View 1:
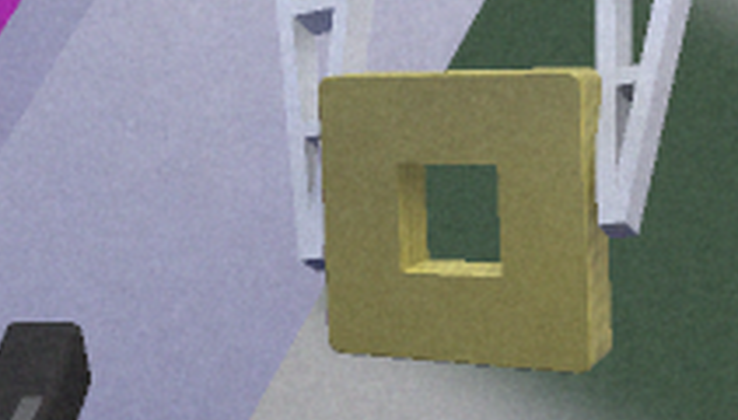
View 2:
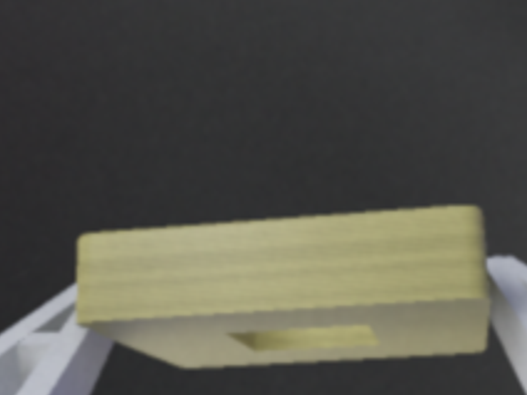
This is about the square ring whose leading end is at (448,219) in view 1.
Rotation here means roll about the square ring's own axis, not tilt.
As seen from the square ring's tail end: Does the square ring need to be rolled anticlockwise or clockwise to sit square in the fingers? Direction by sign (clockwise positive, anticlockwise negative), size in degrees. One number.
8
